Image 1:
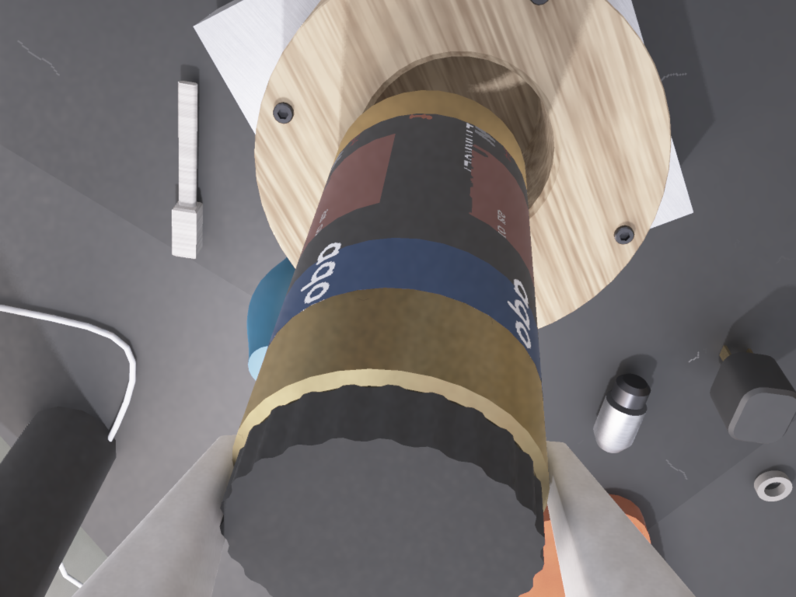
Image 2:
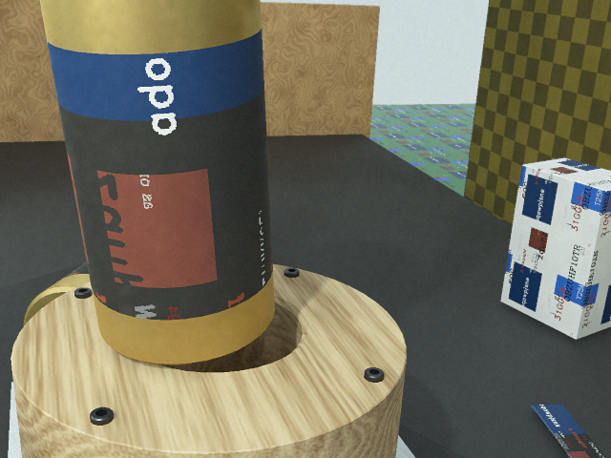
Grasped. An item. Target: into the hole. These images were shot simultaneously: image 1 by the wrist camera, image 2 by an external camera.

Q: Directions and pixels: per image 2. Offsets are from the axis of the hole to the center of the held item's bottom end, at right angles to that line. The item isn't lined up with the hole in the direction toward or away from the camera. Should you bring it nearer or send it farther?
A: Farther
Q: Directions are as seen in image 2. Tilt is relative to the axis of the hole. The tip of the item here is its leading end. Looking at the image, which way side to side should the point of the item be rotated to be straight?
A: Left
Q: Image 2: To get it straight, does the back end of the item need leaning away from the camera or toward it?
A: Away from the camera
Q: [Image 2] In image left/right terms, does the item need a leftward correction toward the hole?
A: No
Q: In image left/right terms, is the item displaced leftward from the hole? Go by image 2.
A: Yes
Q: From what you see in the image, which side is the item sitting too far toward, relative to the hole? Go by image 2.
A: The left
